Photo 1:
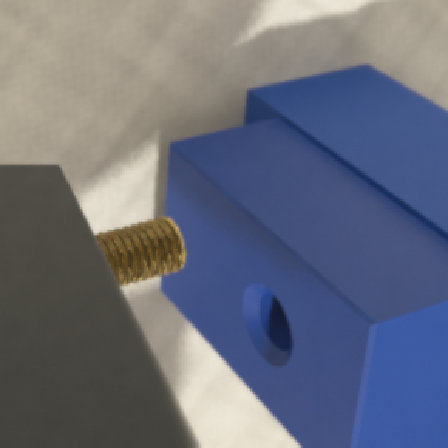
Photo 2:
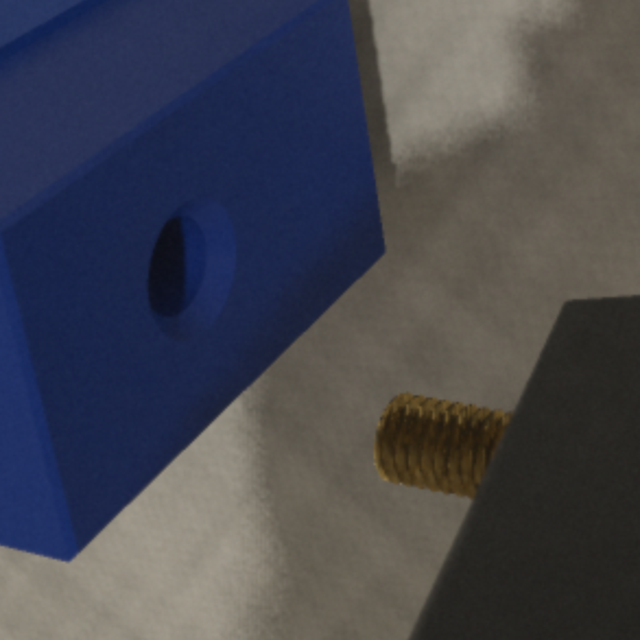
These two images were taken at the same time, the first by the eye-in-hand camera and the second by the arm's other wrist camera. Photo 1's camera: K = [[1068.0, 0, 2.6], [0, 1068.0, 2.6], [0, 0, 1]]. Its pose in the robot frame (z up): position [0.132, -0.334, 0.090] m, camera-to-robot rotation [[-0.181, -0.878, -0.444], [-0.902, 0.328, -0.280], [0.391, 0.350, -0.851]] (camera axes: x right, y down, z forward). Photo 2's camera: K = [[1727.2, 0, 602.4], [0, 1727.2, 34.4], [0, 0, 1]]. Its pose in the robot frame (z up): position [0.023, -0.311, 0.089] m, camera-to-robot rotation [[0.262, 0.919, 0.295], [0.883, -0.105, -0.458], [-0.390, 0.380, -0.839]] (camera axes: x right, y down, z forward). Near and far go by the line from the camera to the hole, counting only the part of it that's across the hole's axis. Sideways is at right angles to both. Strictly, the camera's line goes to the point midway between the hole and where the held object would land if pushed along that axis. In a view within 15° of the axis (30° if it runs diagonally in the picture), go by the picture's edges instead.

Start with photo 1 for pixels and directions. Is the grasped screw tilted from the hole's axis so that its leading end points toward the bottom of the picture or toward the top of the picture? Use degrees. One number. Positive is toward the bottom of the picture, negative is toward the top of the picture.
0
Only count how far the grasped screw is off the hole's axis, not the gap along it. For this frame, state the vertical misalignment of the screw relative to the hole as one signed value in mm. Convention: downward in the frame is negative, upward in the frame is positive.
+9.1 mm
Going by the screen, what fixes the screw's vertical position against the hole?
Bring it lower
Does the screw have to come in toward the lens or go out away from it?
out
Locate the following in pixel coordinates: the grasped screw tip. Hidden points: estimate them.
(172, 243)
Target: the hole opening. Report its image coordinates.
(266, 324)
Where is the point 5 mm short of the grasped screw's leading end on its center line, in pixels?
(122, 256)
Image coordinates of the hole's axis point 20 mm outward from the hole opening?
(75, 384)
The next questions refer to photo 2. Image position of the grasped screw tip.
(394, 436)
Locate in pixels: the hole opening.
(193, 268)
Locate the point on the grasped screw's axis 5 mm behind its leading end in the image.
(475, 452)
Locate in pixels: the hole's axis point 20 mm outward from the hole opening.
(528, 321)
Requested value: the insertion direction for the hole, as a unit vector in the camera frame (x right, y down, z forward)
[-0.92, -0.08, 0.39]
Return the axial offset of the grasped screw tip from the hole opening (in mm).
9.7 mm
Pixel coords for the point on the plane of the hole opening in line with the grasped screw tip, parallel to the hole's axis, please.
(247, 407)
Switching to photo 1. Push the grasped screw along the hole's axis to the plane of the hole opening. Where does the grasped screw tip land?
(262, 218)
